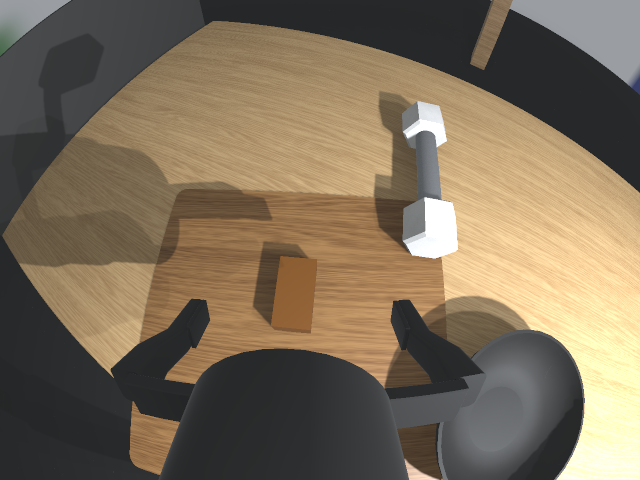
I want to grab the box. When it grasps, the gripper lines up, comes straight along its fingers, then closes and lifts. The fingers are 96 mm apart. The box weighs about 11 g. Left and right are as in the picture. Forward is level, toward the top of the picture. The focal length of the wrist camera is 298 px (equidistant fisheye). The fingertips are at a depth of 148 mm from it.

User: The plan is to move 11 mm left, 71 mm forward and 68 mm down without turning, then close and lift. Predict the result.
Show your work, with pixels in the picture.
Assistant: Open fingertips: (234, 242) and (350, 241)
Their height above the table: 39 mm
Way in: clear.
Between the pads: nothing. They close 18 mm to the side of it.
Answer: The fingers miss it, and close on air.

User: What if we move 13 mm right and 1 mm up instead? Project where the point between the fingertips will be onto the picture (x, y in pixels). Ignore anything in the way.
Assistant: (325, 312)

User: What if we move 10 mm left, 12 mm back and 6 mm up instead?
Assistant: (277, 334)

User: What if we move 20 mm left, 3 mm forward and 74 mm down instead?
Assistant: (277, 327)

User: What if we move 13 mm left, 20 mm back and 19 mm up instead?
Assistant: (266, 349)
